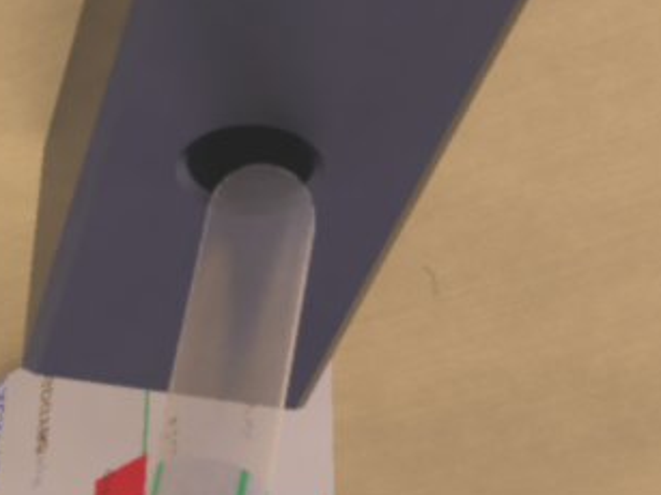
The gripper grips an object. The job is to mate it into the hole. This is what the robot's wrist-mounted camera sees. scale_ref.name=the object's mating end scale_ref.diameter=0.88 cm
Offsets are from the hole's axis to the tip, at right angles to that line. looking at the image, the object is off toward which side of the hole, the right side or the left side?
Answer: the right side
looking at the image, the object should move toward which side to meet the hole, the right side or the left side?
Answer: the left side
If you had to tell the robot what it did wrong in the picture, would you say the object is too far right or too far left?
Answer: I'd say it's too far right.
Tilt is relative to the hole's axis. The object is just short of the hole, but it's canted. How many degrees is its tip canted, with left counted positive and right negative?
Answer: -8.6°
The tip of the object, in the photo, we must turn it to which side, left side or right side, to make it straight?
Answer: left
